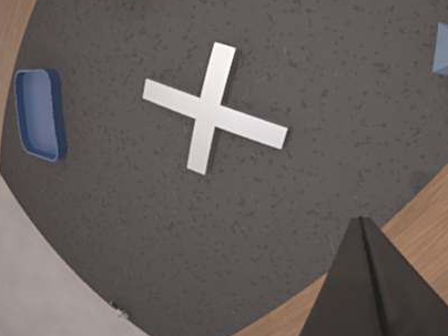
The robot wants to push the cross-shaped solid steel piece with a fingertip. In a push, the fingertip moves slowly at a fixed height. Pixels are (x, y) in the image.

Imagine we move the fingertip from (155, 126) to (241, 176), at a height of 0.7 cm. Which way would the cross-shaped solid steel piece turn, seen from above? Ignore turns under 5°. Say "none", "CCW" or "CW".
CCW
